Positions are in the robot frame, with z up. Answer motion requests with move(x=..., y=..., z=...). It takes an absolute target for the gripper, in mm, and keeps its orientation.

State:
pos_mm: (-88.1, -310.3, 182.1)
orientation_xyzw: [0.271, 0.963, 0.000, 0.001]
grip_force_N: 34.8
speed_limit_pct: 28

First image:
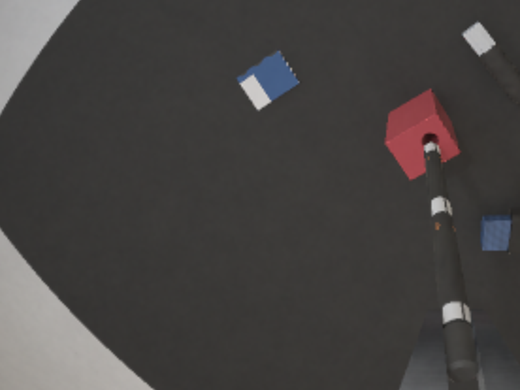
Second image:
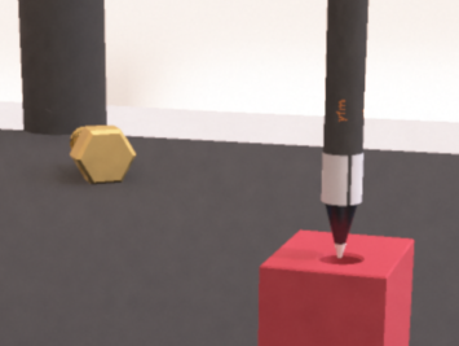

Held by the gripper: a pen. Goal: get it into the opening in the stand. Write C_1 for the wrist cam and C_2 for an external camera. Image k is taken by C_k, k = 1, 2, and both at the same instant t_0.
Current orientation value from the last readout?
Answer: [0.271, 0.963, 0.000, 0.001]

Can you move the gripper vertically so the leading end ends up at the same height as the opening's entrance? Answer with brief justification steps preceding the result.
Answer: Now at (-88.1, -310.3, 182.1)
Move by (0.0, 0.0, -0.2)
x: -88.1 + 0.0 = -88.1
y: -310.3 + 0.0 = -310.3
z: 182.1 - 0.2 = 181.9
Answer: move(x=-88.1, y=-310.3, z=181.9)

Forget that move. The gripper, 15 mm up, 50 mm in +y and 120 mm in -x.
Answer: move(x=-208.1, y=-260.3, z=197.1)
